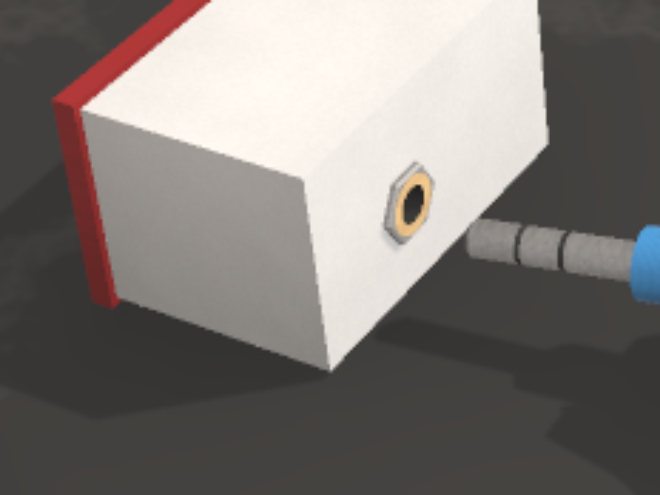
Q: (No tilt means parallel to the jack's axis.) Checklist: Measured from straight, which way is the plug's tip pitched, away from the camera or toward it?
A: The tip is pitched 4° toward the camera.
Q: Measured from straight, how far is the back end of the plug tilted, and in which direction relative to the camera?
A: 4°, away from the camera
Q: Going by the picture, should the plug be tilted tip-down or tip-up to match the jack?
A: tip-up
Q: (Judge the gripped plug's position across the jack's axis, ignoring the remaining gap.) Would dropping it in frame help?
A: No
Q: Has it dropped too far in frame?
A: Yes
